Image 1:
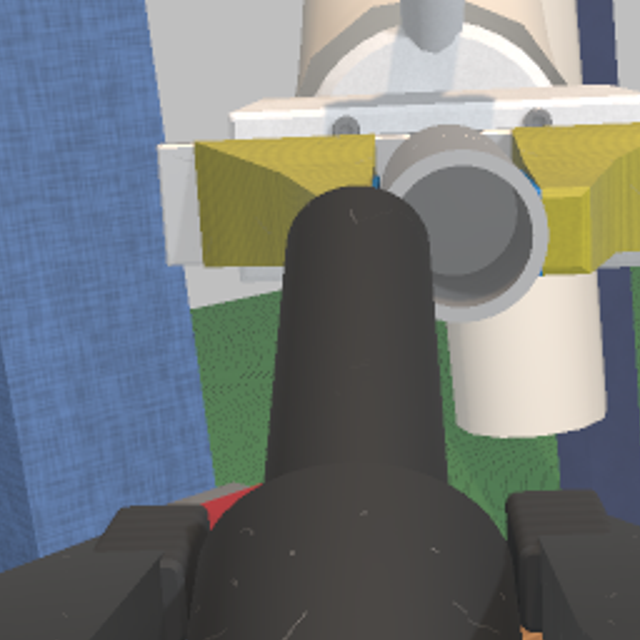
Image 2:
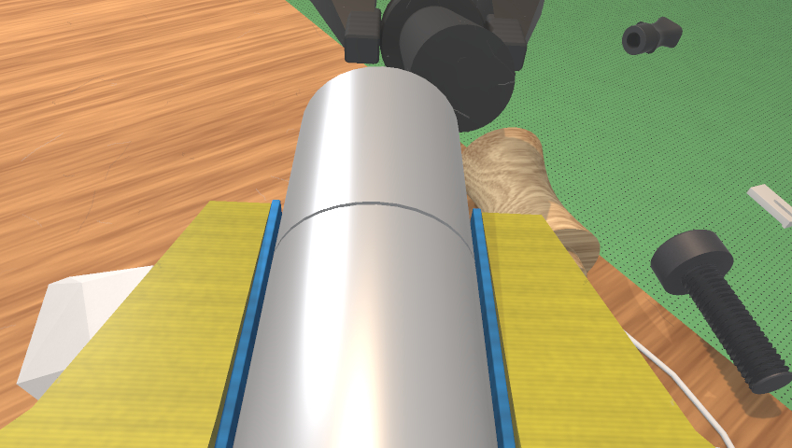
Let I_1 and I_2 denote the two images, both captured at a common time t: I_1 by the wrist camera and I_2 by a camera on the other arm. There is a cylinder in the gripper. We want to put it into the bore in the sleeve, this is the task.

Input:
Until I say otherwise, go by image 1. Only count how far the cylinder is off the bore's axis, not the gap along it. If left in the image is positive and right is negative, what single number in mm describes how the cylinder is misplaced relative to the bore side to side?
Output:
+12.5 mm

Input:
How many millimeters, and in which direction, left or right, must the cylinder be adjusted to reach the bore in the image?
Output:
12.5 mm, right

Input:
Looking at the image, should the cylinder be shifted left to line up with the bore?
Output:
No

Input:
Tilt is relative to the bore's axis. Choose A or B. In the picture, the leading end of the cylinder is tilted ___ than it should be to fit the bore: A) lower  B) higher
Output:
B

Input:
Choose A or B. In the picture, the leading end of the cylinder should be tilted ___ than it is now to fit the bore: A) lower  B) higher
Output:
A
